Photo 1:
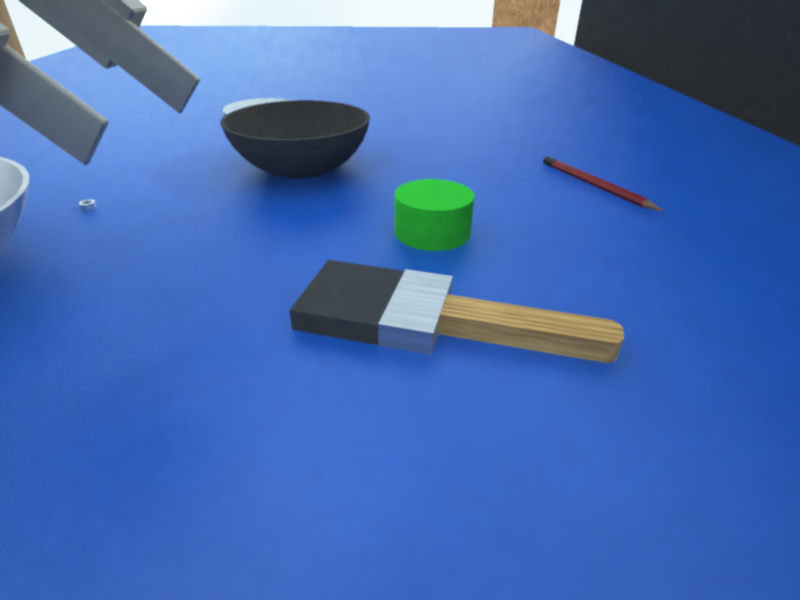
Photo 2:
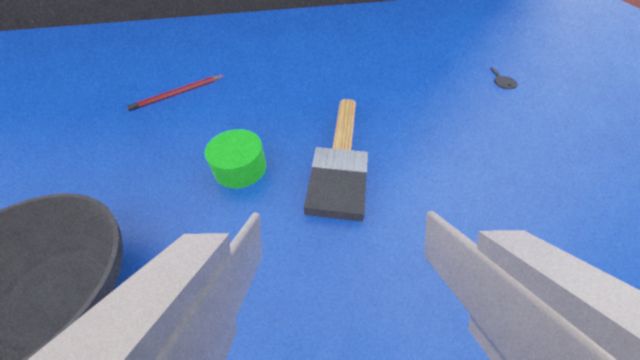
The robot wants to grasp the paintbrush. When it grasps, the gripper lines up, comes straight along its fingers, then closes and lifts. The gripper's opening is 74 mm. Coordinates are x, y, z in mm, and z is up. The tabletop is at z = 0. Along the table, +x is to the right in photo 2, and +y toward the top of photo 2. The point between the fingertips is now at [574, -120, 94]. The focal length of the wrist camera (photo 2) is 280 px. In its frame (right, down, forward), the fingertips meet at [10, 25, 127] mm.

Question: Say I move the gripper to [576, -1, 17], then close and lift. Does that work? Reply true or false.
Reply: true

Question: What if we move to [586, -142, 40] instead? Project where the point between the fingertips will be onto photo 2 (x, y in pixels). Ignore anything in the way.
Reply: [362, 317]

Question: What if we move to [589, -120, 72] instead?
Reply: [369, 255]

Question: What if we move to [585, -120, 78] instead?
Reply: [363, 250]

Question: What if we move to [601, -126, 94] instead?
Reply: [406, 247]

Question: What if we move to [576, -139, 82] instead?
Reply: [349, 285]

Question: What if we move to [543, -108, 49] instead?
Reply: [286, 252]

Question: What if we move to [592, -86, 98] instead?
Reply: [375, 172]

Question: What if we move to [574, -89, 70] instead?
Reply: [338, 206]
